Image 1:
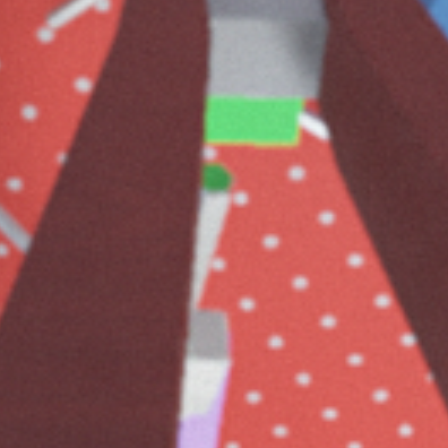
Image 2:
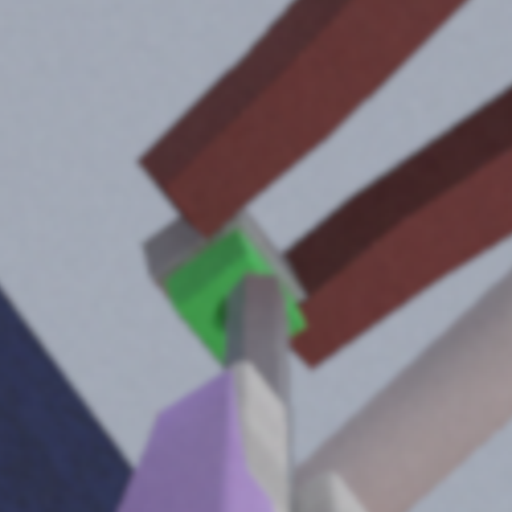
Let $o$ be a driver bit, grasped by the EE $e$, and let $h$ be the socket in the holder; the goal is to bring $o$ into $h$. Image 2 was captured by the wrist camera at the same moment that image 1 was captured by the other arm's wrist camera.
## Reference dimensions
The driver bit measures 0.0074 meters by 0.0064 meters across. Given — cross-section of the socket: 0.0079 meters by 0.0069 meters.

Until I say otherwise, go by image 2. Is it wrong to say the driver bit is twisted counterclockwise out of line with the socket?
Yes
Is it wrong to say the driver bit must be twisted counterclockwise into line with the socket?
No
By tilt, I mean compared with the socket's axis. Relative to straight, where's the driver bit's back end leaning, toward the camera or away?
It's leaning toward the camera.
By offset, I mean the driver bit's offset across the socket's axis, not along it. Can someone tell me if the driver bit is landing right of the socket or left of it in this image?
It's landing right of it.
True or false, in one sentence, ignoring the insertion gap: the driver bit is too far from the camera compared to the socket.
False, it is not too far from the camera.
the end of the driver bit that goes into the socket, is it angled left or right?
right
